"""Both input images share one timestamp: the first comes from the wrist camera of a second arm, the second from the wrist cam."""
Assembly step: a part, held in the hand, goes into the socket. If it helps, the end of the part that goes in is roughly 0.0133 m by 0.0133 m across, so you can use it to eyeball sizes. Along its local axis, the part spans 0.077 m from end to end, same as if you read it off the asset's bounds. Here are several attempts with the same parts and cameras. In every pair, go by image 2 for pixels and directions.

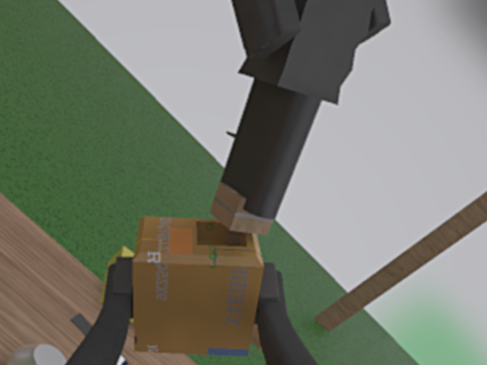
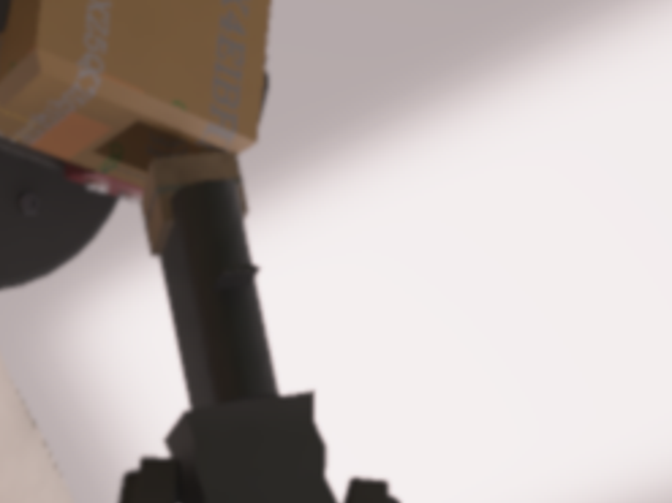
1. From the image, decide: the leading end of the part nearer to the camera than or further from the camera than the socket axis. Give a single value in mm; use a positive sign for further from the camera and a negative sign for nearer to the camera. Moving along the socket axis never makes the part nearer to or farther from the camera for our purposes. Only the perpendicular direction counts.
0.9
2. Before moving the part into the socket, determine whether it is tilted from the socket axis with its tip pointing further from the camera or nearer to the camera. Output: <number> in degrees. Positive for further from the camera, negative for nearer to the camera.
2
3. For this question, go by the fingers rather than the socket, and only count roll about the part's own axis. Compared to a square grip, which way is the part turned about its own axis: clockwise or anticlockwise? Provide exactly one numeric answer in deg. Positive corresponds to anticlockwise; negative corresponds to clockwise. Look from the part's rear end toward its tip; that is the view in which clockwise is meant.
-11
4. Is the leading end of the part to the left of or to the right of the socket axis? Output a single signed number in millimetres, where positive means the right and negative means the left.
5.2
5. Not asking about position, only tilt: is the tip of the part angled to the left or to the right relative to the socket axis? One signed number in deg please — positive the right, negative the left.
-17
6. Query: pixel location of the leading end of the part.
(186, 175)
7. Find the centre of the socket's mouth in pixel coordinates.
(154, 152)

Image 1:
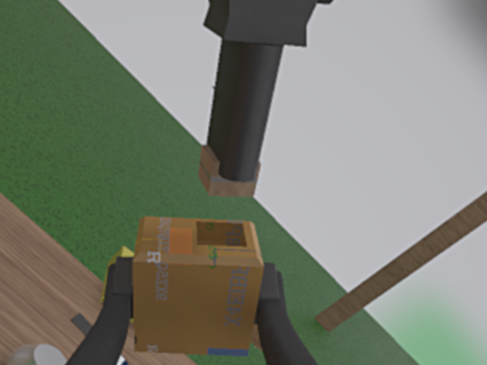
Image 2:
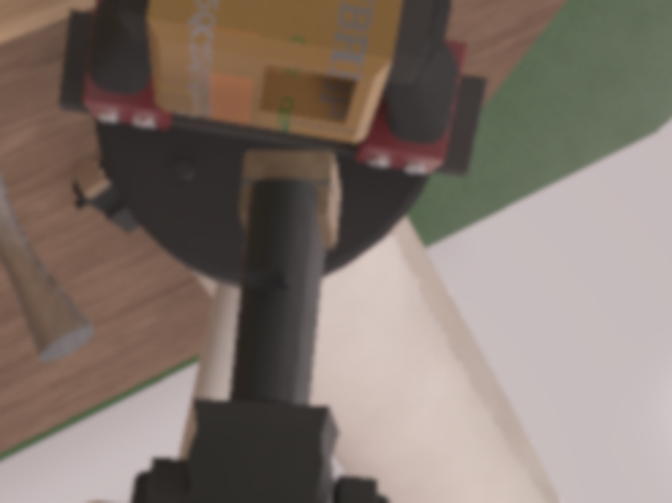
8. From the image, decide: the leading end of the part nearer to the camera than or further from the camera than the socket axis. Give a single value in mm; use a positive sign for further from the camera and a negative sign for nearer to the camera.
-3.3
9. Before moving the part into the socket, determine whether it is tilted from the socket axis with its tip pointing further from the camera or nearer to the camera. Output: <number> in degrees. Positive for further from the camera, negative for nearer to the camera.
1
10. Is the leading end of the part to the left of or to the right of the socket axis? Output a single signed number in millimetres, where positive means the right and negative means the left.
0.1
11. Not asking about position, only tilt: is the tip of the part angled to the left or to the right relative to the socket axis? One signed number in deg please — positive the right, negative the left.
-4
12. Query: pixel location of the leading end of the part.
(294, 169)
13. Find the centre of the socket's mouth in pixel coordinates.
(306, 95)

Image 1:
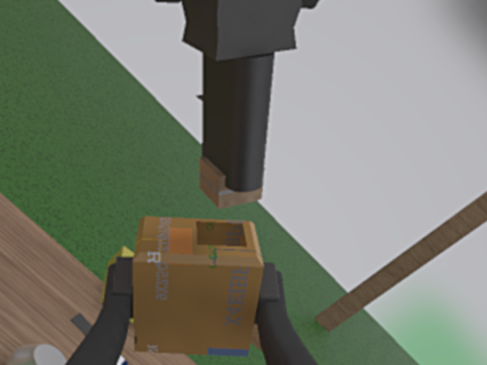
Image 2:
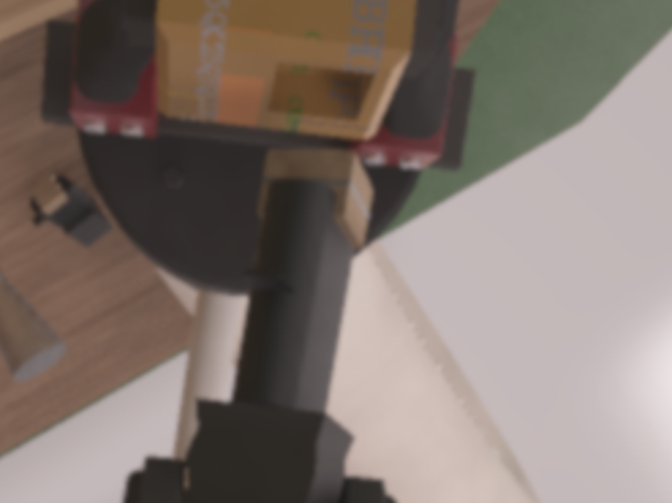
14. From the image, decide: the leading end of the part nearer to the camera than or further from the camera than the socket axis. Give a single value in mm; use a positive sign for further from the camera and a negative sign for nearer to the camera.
-1.0
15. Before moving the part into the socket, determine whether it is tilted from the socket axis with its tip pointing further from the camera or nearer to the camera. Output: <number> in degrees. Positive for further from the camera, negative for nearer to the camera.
-3
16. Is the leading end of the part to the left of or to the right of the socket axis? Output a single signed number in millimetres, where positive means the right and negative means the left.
1.6
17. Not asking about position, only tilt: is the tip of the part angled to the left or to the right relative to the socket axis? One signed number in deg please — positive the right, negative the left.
4
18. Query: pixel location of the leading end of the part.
(322, 167)
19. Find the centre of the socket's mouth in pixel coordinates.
(319, 93)

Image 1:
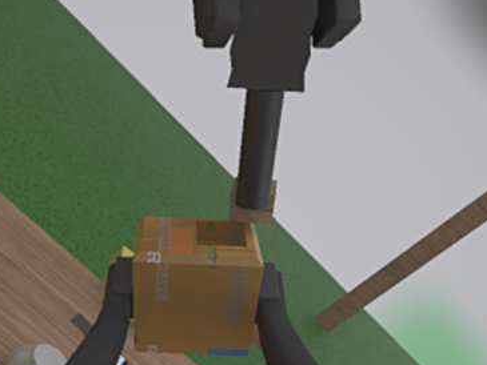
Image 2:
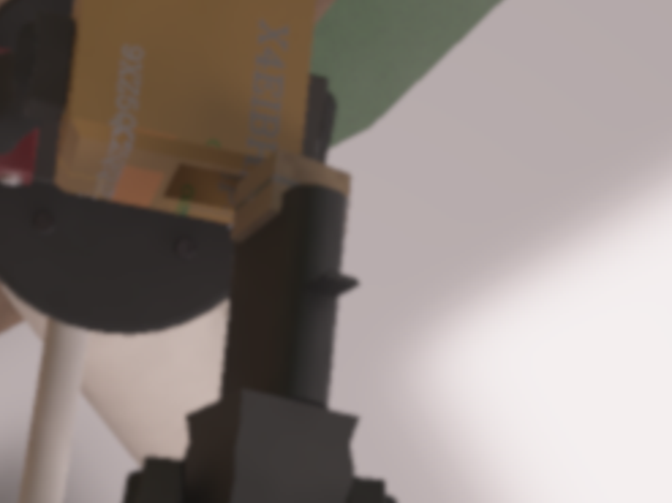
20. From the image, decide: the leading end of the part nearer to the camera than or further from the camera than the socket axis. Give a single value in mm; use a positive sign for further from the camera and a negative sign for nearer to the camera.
-9.1
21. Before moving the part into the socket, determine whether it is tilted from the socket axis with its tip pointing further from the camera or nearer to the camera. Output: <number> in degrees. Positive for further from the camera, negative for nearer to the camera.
3
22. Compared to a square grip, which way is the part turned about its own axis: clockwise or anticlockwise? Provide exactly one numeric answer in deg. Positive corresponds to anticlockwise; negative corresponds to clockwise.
-25
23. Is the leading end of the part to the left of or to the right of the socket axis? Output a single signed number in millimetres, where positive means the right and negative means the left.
12.9
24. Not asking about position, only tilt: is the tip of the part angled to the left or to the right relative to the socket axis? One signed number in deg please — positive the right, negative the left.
0
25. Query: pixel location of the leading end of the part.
(293, 177)
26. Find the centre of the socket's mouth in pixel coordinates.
(212, 189)

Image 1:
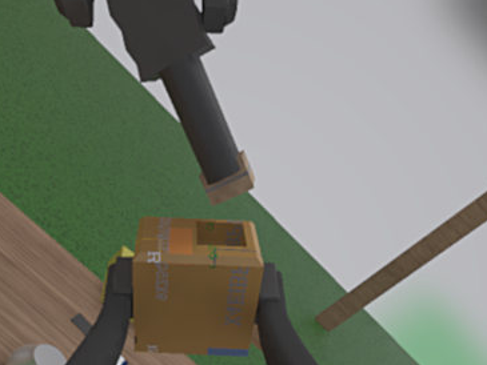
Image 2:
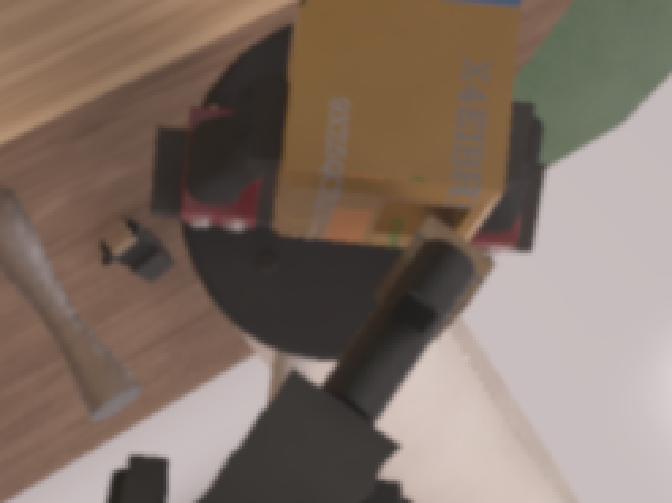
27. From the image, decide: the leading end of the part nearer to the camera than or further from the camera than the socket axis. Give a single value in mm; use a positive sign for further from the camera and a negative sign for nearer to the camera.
-7.7
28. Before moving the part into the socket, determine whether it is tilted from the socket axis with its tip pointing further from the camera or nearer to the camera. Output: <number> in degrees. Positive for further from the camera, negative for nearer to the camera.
22
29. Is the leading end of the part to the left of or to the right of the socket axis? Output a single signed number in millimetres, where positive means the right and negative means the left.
5.3
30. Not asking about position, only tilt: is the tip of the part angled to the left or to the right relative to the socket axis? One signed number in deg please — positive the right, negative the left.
25
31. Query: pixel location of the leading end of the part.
(447, 258)
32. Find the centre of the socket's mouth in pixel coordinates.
(419, 221)

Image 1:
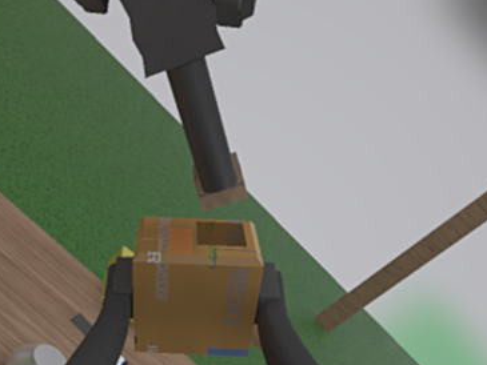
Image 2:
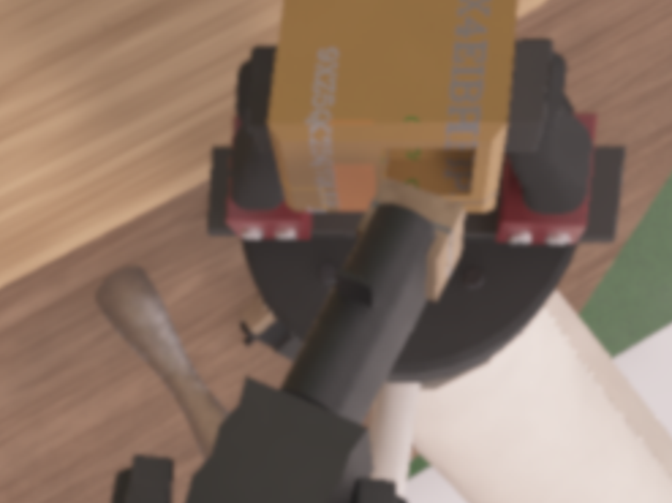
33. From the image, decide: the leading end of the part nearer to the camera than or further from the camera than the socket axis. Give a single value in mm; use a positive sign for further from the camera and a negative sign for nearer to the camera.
-4.7
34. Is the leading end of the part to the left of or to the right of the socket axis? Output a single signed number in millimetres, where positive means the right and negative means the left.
0.1
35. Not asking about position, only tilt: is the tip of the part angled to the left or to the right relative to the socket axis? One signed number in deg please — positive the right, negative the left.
21
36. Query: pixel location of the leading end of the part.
(424, 214)
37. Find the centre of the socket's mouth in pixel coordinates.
(427, 172)
